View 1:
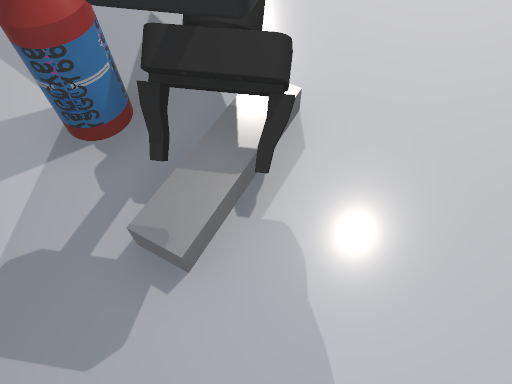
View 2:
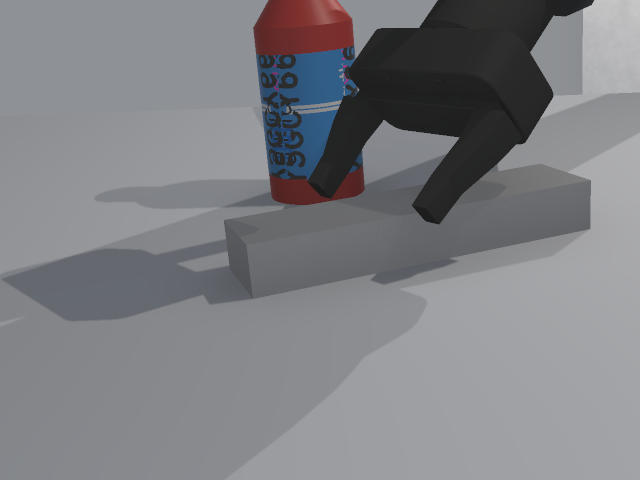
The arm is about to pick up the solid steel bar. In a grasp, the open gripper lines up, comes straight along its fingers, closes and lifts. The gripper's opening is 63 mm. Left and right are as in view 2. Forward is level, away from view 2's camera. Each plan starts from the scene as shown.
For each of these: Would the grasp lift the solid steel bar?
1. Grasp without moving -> No
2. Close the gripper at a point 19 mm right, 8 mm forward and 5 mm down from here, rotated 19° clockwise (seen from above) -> Yes
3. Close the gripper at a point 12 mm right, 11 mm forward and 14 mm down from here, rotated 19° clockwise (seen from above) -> Yes
